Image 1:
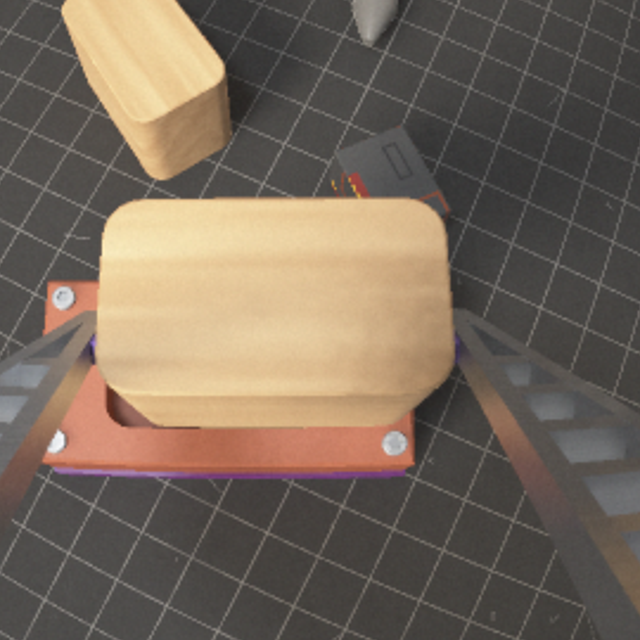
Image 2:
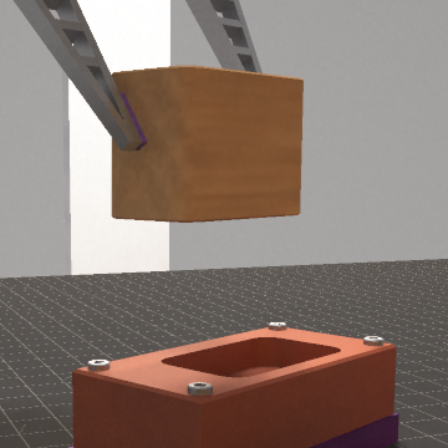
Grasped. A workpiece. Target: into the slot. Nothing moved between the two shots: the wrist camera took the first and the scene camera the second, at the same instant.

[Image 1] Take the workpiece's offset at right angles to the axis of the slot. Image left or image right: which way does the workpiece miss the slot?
Image right

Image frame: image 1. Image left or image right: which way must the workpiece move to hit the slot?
Image left

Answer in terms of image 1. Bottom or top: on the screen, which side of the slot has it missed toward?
bottom

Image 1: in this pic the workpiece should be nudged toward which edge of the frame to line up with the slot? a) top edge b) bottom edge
a
